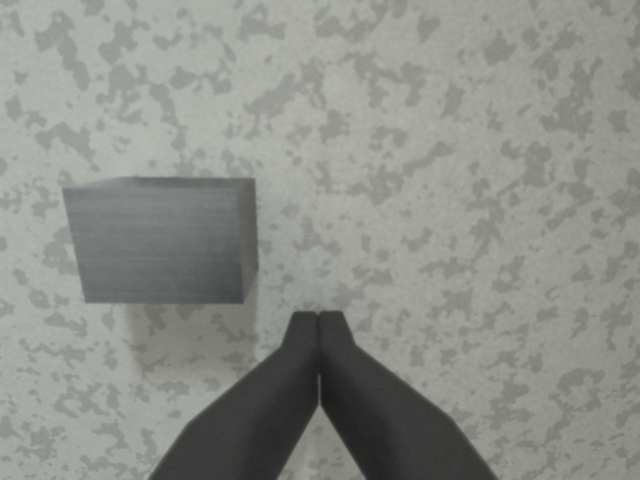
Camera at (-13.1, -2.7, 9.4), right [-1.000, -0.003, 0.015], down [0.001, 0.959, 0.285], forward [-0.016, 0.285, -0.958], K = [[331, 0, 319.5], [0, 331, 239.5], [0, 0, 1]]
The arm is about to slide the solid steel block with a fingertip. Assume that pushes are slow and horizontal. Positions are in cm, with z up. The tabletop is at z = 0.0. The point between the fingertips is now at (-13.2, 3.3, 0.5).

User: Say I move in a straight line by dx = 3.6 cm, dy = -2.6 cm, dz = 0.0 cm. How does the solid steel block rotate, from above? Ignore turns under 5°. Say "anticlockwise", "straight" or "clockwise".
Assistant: straight
